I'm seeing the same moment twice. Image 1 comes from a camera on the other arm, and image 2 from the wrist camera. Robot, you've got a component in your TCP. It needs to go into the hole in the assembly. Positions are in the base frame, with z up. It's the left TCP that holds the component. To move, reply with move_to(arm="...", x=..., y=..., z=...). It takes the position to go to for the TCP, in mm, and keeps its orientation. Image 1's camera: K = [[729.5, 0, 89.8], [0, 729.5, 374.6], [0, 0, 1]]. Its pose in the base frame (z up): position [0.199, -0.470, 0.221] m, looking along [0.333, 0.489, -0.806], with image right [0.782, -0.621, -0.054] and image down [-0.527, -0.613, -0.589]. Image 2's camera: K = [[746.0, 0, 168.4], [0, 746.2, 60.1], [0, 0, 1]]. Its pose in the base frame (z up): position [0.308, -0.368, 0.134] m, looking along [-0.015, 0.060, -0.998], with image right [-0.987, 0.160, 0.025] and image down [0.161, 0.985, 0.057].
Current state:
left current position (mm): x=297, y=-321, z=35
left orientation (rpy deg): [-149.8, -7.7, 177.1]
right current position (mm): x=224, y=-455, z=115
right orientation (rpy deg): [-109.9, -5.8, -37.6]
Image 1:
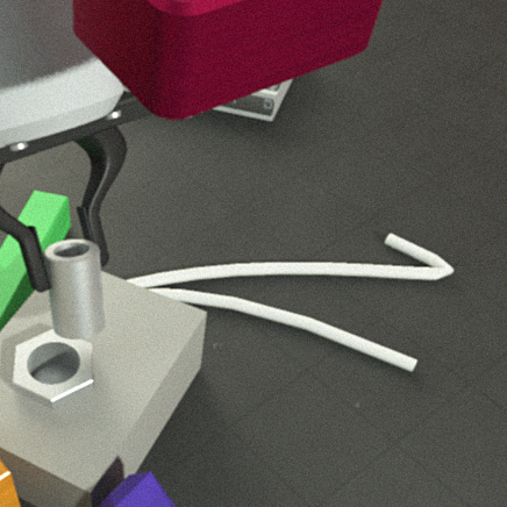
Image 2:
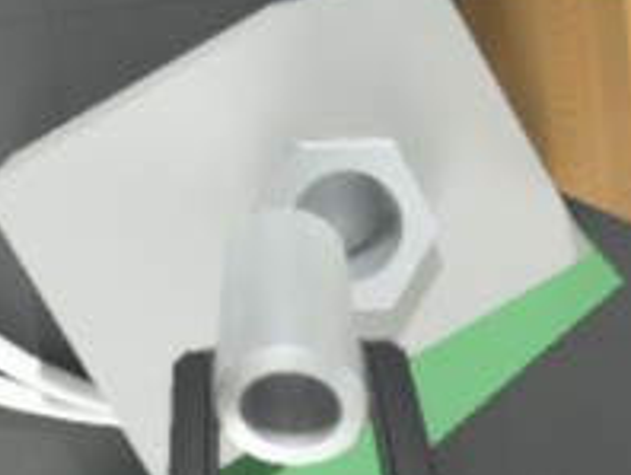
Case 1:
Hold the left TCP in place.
move_to(arm="left", x=297, y=-321, z=35)
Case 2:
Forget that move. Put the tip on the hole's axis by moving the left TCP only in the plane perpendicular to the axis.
move_to(arm="left", x=284, y=-321, z=35)
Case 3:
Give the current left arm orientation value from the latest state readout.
[-149.8, -7.7, 177.1]
